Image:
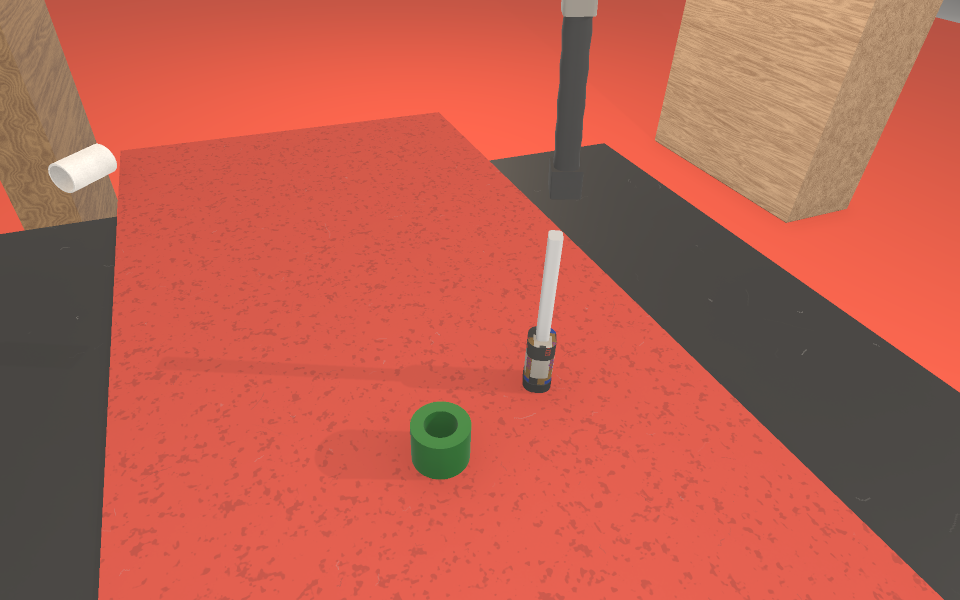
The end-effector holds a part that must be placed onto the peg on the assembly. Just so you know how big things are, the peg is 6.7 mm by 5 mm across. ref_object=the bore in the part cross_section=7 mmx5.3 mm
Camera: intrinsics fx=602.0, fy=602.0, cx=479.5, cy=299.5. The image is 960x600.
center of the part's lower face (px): (564, 191)
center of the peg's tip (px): (555, 235)
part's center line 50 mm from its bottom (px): (577, 28)
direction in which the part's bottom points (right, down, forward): [0.01, 0.79, 0.61]
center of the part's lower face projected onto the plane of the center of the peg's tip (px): (558, 233)
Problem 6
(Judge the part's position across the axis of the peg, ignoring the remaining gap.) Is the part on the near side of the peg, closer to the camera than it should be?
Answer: No
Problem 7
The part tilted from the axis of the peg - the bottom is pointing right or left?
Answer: right
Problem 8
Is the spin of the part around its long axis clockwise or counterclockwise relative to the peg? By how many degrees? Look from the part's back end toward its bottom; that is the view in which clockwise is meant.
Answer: counterclockwise, 1°
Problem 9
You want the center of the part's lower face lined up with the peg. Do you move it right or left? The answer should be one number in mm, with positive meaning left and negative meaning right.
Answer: +0.8
